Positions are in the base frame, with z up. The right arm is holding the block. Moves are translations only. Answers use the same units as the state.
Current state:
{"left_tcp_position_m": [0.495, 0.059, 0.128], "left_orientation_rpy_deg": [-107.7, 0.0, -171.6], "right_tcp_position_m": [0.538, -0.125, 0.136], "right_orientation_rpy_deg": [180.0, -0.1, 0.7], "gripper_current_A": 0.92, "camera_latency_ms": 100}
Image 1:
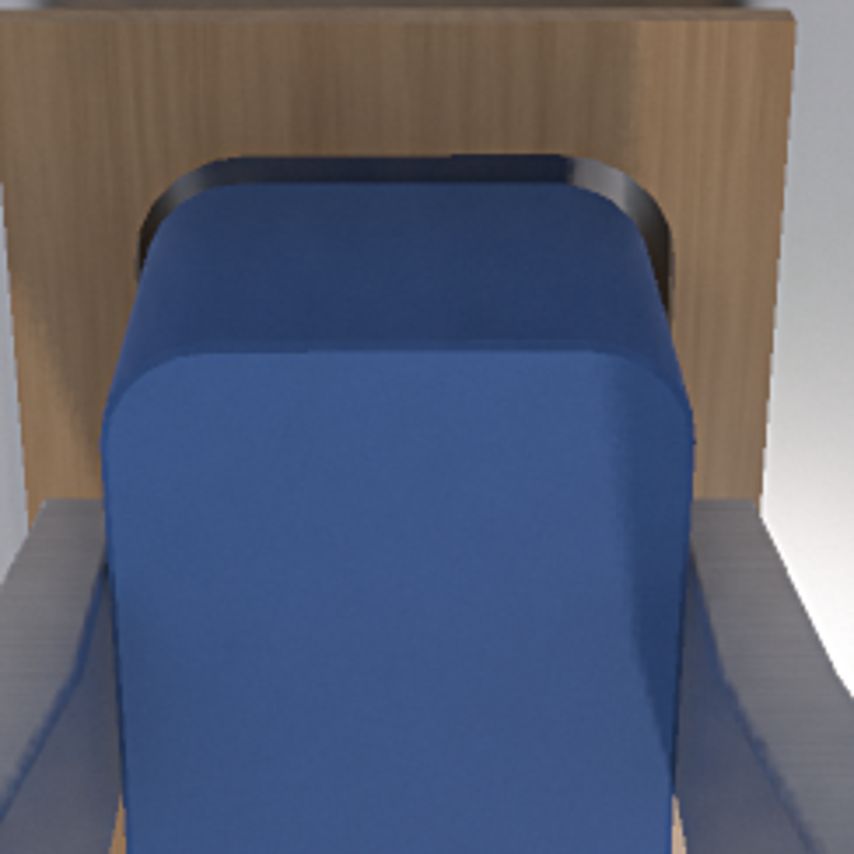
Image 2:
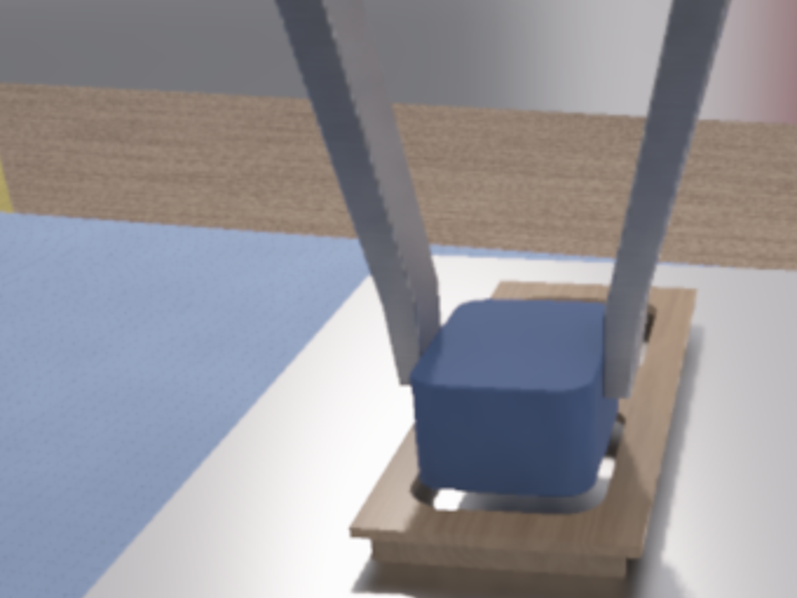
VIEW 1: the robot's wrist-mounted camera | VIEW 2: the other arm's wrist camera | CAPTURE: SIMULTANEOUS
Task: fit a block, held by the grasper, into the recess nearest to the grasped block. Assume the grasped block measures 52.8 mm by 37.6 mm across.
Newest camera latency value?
100 ms
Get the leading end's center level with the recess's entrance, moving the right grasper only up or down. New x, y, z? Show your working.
Now at [0.538, -0.125, 0.136]
Move by [0.000, 0.000, -0.003]
x: 0.538 + 0.000 = 0.538
y: -0.125 + 0.000 = -0.125
z: 0.136 - 0.003 = 0.133
So: [0.538, -0.125, 0.133]
